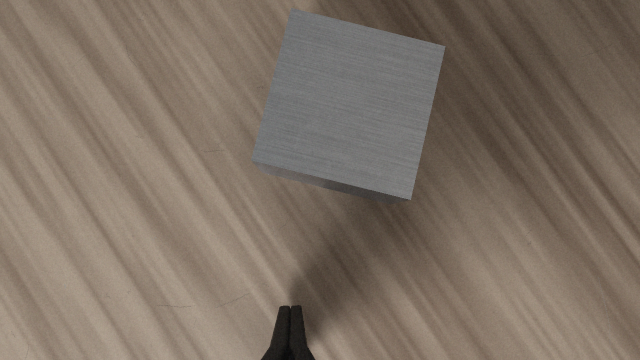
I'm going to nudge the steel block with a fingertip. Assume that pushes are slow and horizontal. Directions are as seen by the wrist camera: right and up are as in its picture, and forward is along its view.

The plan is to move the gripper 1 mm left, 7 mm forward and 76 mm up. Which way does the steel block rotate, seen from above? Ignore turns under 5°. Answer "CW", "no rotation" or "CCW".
CW

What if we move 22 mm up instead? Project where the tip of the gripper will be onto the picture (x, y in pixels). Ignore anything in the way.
(291, 275)
